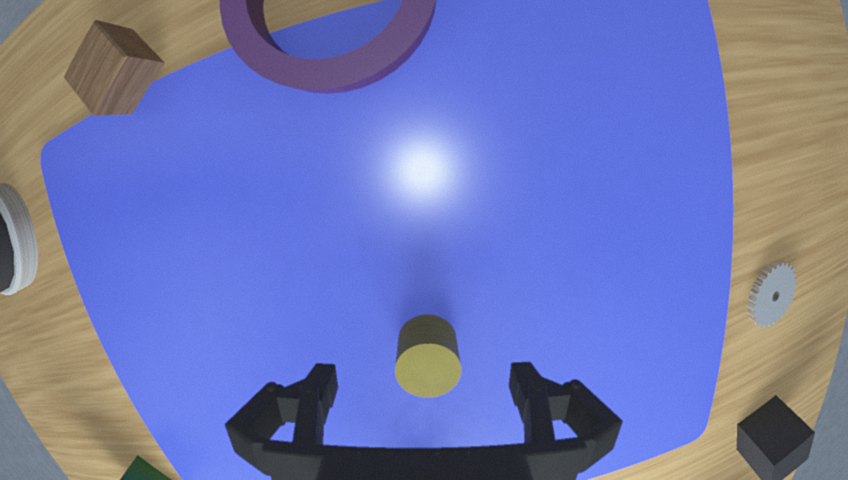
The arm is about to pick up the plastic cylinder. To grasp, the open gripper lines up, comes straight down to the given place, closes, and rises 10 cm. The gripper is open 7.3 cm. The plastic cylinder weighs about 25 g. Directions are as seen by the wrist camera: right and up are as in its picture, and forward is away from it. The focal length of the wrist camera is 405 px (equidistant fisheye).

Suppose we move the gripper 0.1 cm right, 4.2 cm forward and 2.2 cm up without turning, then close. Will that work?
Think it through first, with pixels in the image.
Open fingertips: [355, 309] and [497, 308]
Their height above the table: 1.6 cm
Way in: clear.
Between the pads: nothing. They close 0.4 cm to the side of it.
Answer: No.

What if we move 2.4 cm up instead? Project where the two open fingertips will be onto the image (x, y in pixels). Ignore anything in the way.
[335, 321] and [512, 319]

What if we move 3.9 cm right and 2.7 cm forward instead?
[428, 359] and [572, 352]

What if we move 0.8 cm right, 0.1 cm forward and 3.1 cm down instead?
[359, 439] and [523, 436]
